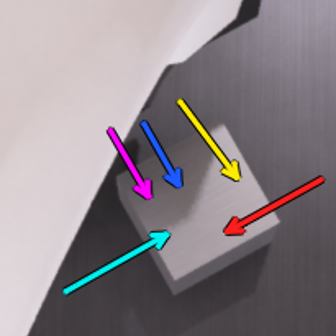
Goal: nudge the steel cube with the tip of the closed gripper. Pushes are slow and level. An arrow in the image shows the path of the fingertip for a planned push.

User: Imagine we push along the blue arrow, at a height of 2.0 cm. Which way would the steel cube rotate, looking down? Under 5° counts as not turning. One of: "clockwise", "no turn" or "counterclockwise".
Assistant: no turn
